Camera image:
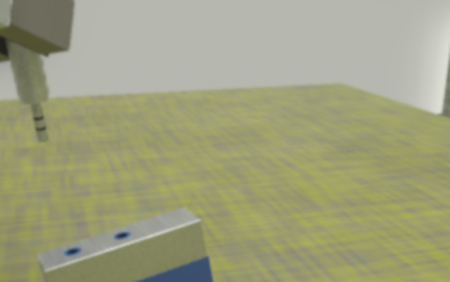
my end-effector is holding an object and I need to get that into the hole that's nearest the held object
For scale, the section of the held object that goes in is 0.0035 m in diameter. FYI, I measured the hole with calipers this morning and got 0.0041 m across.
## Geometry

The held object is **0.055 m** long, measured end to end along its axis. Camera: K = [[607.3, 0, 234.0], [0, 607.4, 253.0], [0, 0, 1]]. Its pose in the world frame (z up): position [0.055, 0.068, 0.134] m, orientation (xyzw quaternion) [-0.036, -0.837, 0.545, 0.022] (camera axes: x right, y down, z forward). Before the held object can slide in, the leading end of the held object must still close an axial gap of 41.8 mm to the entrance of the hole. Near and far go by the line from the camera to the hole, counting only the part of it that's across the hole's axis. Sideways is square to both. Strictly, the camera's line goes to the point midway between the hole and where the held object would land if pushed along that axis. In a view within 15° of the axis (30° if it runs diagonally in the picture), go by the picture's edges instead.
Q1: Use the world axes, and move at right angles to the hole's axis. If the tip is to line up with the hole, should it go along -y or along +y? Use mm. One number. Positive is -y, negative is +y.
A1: +1.5
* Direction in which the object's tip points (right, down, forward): [0.03, 0.85, 0.53]
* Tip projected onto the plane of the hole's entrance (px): [75, 252]

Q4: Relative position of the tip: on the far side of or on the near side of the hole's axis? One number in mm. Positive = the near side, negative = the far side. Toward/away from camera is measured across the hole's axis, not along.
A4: +1.8
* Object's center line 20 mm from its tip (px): [30, 80]

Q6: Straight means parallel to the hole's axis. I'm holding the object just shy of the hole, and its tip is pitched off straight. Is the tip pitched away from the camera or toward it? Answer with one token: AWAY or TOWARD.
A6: AWAY

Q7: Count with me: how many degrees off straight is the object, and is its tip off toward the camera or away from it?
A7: 6.0 degrees, away from the camera.

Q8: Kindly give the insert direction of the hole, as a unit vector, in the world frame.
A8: [-0.14, -0.05, -0.99]

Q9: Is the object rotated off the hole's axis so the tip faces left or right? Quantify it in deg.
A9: 4.1° left

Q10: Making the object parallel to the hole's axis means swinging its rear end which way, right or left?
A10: Left

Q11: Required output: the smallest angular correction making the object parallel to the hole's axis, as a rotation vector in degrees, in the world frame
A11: [5, 5, -1]
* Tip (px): [43, 141]
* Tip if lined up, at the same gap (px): [40, 140]
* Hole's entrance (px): [72, 251]
